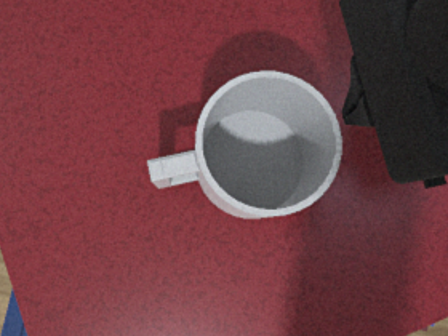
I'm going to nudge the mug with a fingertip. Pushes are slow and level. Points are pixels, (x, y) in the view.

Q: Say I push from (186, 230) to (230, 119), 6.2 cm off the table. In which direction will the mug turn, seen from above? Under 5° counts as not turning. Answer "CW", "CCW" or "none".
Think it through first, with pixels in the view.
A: In the view, it goes mostly up.
The center of mass is at (248, 156). Projected to the push's height, it's at (251, 152).
The push's line passes left of the center of mass.
Pushing up, left of the center of mass, turns it clockwise.
Answer: CW
